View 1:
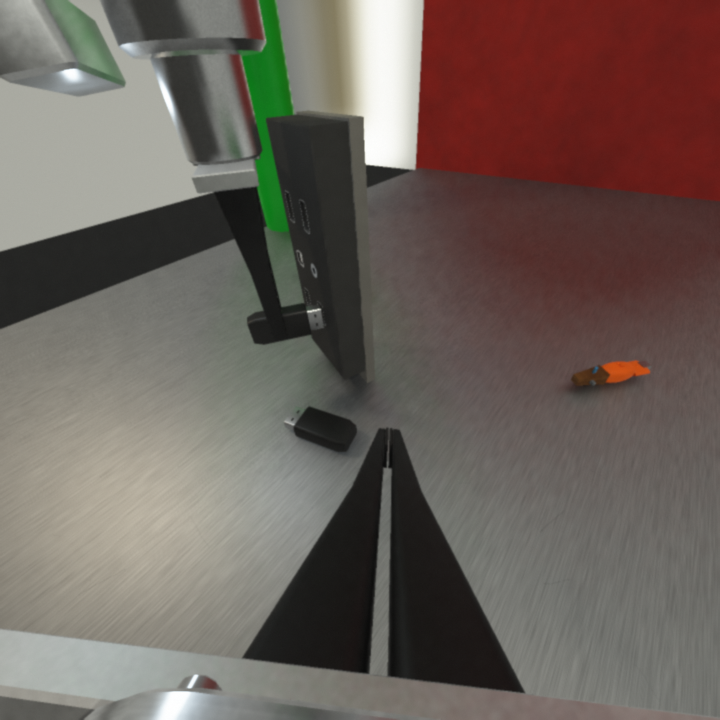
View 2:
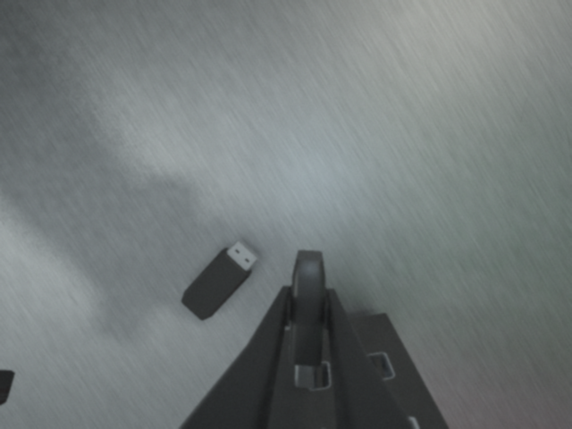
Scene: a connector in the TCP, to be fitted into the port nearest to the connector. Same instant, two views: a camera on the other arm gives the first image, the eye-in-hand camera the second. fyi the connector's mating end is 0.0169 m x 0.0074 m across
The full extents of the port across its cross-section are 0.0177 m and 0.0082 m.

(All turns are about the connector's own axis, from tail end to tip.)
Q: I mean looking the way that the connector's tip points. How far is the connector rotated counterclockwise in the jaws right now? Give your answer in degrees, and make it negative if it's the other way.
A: 0
